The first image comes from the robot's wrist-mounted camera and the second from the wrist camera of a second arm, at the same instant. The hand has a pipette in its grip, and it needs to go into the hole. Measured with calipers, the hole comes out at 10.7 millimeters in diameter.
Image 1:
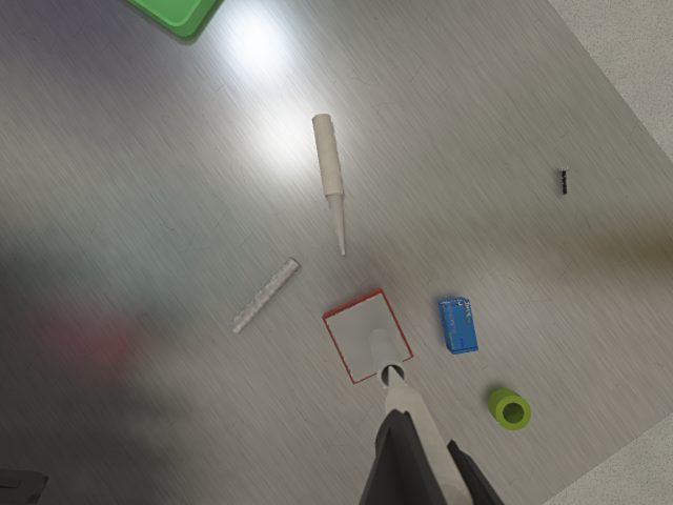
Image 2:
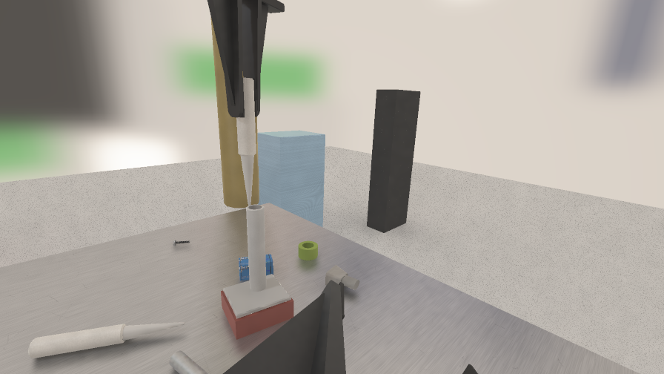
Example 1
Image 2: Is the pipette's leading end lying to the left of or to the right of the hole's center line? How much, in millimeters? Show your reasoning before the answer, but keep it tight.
Leading end at (249, 205), hole at (255, 207)
Gap along the axis ≈ 2.3 mm
Pushed straight in, it lands at (249, 207)
Its miss has a component of 5.5 px left
Scale that way ≈ 1.28 px/mm
Offset = 5.5 / 1.28 = 4.3 mm
Answer: 4.3 mm left
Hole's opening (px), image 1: (392, 376)
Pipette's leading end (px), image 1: (390, 368)
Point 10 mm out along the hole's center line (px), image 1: (395, 383)
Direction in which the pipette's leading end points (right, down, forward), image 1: [0.03, 0.00, 1.00]
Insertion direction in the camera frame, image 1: [0.03, 0.00, 1.00]
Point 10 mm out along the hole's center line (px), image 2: (254, 195)
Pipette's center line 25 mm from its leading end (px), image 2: (248, 174)
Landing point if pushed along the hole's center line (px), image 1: (390, 366)
